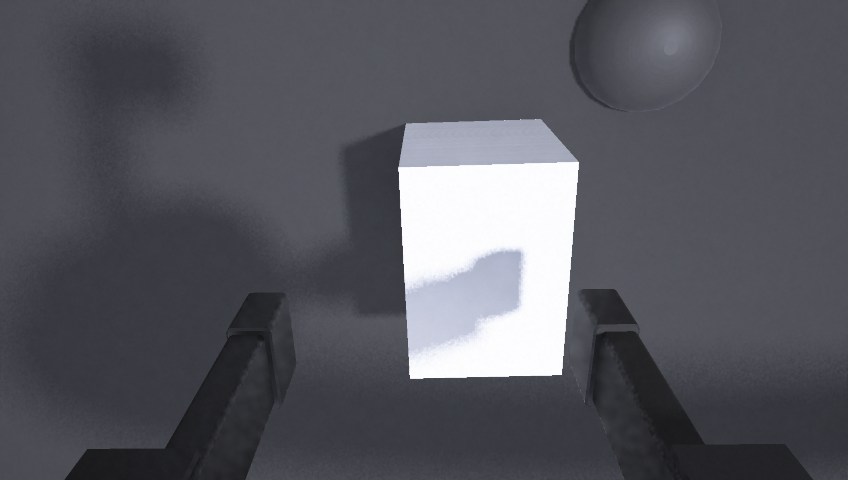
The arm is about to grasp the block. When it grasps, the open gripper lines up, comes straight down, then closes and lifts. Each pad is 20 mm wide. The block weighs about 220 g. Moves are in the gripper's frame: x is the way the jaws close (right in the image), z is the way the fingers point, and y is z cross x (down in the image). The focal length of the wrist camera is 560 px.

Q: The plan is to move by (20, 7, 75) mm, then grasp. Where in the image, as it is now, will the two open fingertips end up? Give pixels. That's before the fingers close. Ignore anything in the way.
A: (391, 236) and (578, 234)

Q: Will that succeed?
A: Yes

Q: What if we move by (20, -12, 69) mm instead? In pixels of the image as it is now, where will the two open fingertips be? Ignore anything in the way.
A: (387, 194) and (586, 191)

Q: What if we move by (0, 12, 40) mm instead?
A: (323, 293) and (540, 291)

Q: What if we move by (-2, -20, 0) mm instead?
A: (275, 259) and (572, 255)

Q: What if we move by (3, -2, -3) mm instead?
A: (302, 330) and (588, 327)
